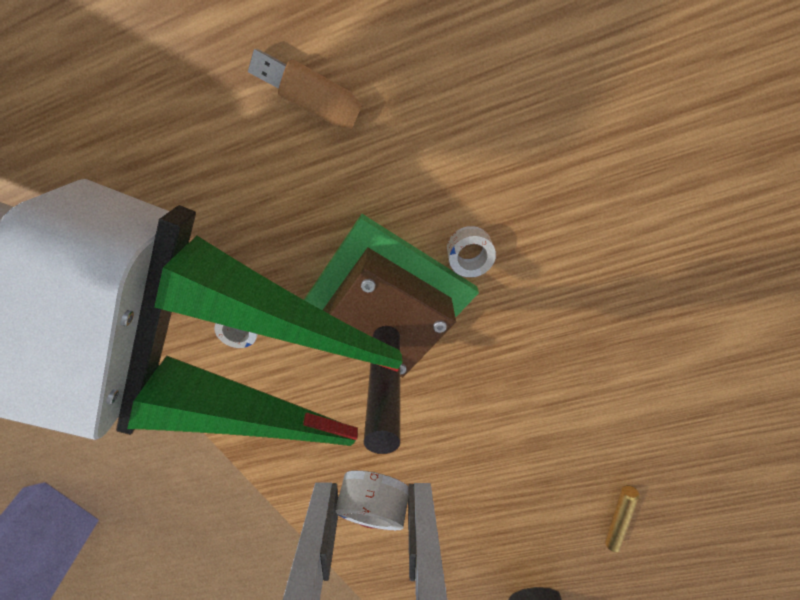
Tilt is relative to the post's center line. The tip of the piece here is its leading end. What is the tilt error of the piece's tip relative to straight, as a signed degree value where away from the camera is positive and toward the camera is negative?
-18°
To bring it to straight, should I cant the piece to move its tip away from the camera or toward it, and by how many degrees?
Tip away from the camera, 18°
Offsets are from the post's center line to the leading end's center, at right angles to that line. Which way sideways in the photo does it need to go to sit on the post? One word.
right
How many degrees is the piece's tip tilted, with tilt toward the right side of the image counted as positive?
10°
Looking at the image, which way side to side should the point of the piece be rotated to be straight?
Left
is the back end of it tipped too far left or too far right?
left
